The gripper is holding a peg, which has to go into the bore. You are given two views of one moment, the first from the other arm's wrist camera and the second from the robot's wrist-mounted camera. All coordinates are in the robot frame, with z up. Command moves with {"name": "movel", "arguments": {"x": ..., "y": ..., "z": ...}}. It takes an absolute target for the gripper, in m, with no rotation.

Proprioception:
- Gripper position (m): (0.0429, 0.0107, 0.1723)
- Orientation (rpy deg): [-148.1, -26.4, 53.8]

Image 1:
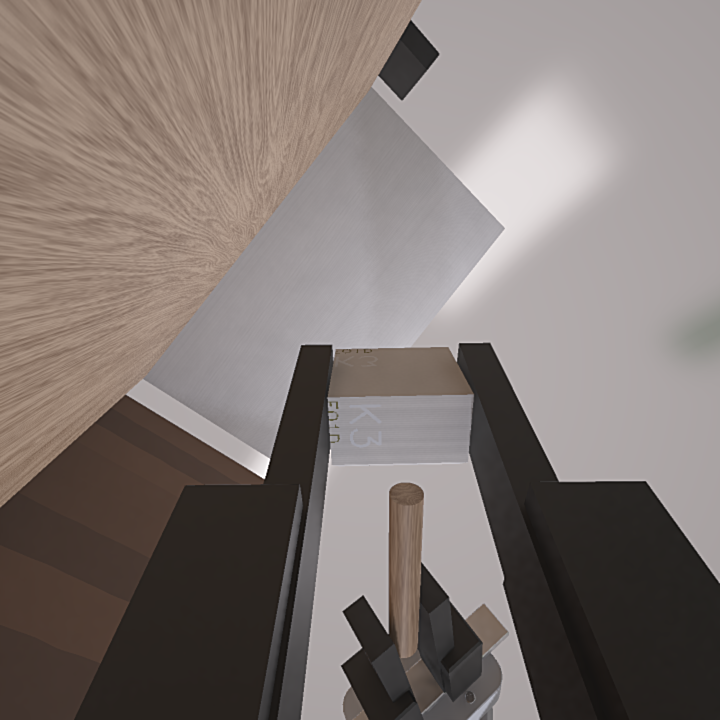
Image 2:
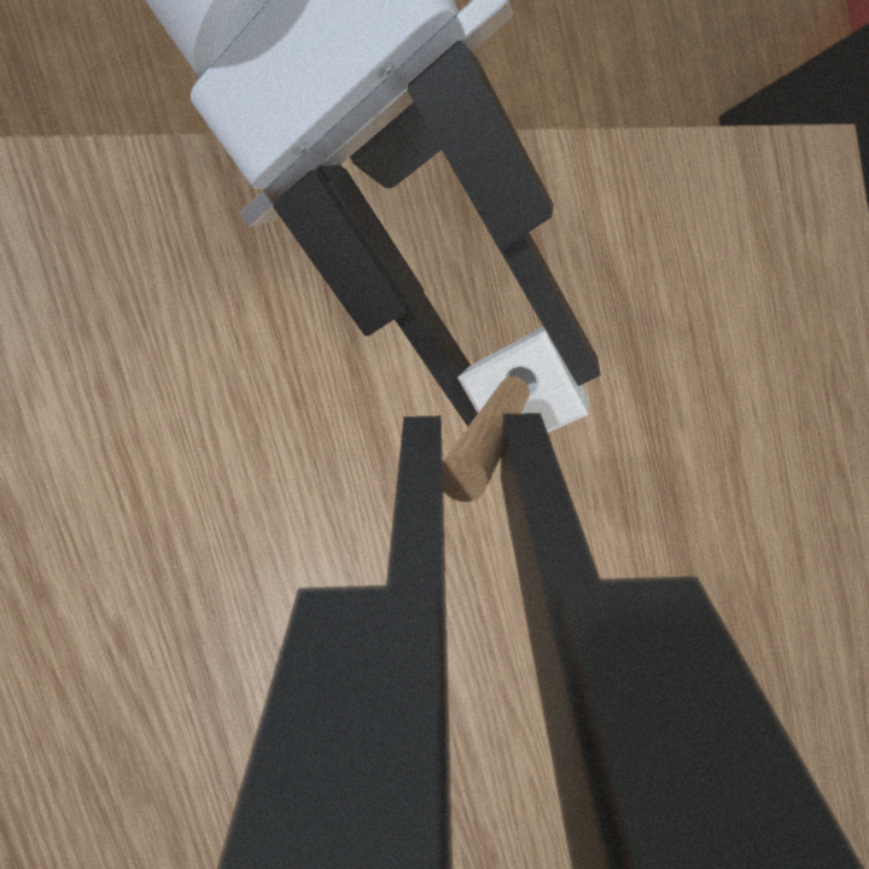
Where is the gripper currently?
(0.0429, 0.0107, 0.1723)
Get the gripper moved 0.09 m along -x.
{"name": "movel", "arguments": {"x": -0.0471, "y": 0.0107, "z": 0.1723}}
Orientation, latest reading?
[-148.1, -26.4, 53.8]
